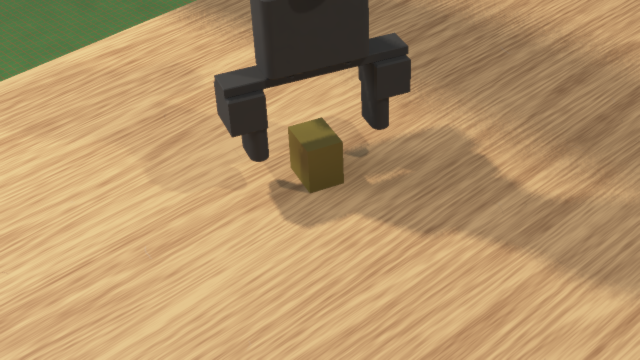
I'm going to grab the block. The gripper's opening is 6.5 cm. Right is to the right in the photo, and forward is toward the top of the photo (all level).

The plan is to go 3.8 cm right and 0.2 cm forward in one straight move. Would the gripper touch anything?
Yes
